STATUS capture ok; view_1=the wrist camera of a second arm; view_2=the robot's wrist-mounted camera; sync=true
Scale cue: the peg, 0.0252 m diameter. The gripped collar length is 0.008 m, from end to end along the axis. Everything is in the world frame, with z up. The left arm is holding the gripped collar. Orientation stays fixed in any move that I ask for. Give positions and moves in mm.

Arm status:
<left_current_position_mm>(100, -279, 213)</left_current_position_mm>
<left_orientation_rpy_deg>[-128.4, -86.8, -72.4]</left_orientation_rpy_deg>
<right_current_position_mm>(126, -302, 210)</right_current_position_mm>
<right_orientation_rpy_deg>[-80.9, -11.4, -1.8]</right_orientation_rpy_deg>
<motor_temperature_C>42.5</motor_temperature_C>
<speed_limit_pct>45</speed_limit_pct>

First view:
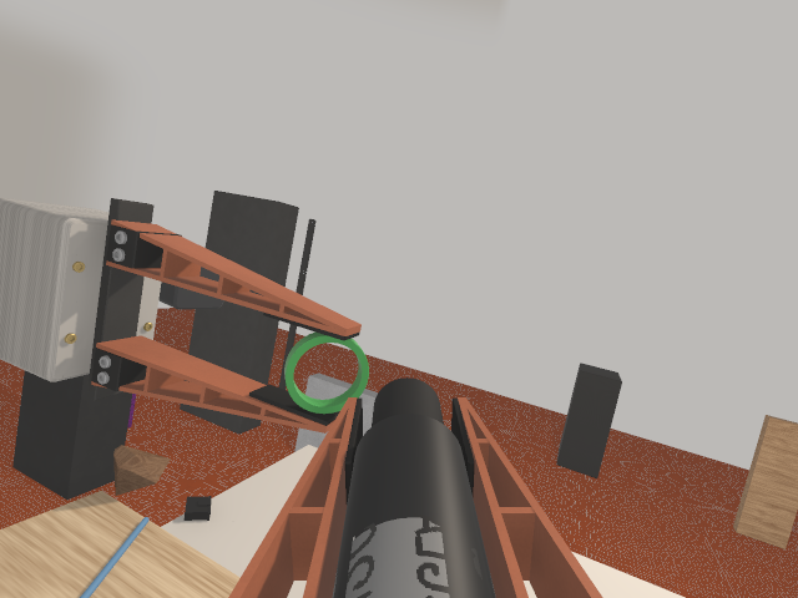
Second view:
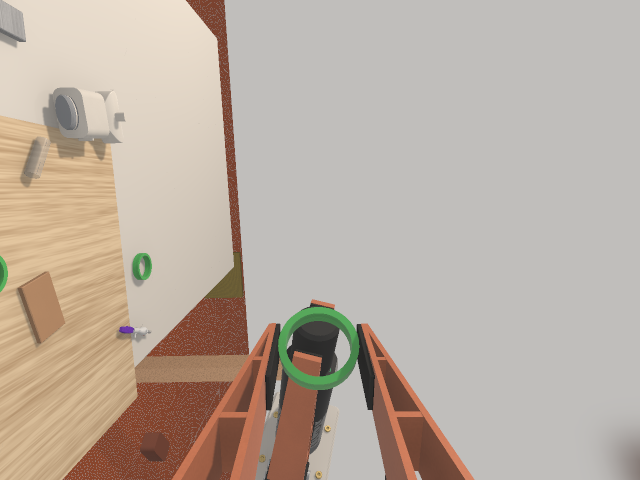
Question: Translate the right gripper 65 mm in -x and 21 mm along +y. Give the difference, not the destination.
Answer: (-65, 21, 0)
